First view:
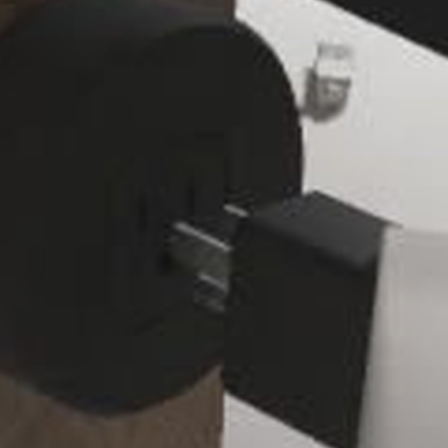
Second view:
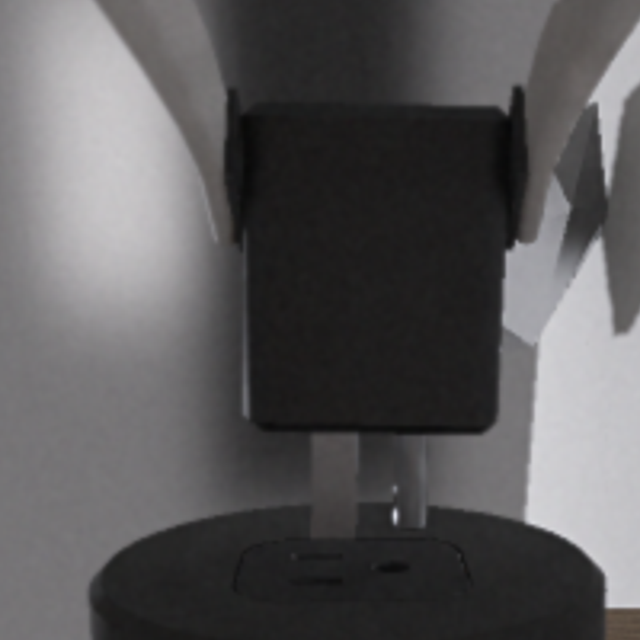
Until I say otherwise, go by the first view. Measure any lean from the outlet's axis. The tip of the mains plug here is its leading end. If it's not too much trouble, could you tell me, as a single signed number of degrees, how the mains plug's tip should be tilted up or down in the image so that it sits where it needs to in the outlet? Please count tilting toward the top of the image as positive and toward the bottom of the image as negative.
-3°

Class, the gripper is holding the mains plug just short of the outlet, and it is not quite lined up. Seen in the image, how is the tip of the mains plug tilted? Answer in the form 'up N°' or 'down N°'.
up 3°

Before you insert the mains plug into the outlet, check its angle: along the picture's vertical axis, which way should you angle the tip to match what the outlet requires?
Down

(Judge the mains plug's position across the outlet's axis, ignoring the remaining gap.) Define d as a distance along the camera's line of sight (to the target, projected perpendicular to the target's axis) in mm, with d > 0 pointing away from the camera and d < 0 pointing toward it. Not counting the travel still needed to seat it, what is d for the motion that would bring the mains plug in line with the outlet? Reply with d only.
-2

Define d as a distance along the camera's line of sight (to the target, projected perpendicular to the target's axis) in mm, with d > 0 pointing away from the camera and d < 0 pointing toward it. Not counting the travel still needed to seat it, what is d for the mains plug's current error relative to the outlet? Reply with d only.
2

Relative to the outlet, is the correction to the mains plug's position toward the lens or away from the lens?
Toward the lens

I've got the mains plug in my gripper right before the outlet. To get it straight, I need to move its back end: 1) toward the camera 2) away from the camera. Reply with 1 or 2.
2

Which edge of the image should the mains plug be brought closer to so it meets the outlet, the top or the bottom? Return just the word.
top

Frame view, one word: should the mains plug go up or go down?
up
